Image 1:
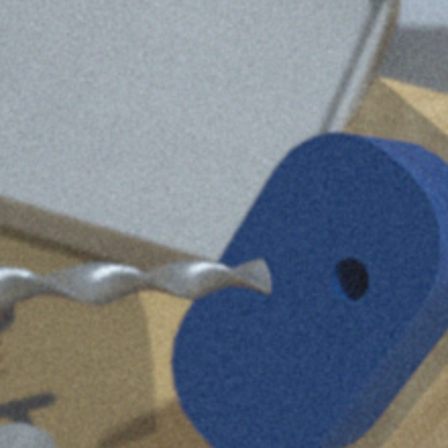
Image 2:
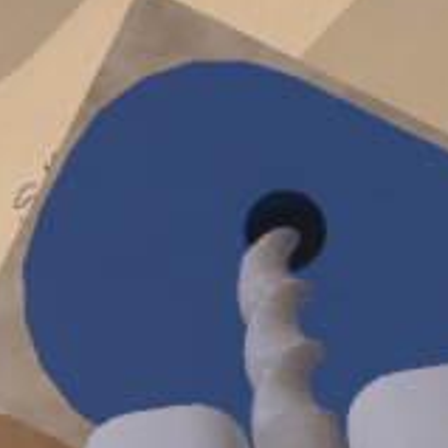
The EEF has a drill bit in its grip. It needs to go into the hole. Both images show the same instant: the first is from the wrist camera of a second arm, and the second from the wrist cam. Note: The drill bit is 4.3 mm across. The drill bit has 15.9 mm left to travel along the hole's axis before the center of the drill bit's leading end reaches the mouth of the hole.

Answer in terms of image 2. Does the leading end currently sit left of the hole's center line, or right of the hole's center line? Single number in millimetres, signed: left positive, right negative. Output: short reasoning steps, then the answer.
Leading end at [269, 251], hole at [285, 231]
Gap along the axis ≈ 15.9 mm
Pushed straight in, it lands at [273, 263]
Its miss has a component of 11.7 px left
Scale that way ≈ 14.8 px/mm
Offset = 11.7 / 14.8 = 0.8 mm
=> 0.8

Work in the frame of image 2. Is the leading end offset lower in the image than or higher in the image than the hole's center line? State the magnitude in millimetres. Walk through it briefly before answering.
Leading end at [269, 251], hole at [285, 231]
Gap along the axis ≈ 15.9 mm
Pushed straight in, it lands at [273, 263]
Its miss has a component of 32.1 px down in the image
Scale that way ≈ 14.79 px/mm
Offset = 32.1 / 14.79 = 2.2 mm
=> lower, 2.2 mm

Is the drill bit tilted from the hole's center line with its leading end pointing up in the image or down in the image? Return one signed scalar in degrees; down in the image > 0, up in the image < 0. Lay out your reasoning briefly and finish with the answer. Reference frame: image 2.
Leading end at [269, 251]
30 mm back along its center line: [295, 423]
If it were straight, that would be at [258, 221]
The difference has a component of 201.0 px down in the image
At about 20.79 px/mm, that's 201.0 / 20.79 = 9.7 mm
Its rear end leans asin(9.7 / 30) = 19° that way, so its leading end points up in the image
=> -19

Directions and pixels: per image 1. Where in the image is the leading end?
[264, 276]

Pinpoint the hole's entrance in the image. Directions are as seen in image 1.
[349, 279]

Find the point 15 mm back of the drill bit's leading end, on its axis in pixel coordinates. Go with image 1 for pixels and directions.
[145, 282]

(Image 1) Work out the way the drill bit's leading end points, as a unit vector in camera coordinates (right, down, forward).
[0.75, -0.08, 0.65]

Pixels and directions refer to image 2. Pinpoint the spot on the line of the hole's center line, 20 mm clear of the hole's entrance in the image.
[281, 211]

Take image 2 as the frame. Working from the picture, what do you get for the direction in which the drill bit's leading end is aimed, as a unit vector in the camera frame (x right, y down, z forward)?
[-0.06, -0.31, 0.95]

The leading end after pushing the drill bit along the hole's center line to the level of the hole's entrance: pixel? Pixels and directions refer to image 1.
[336, 269]
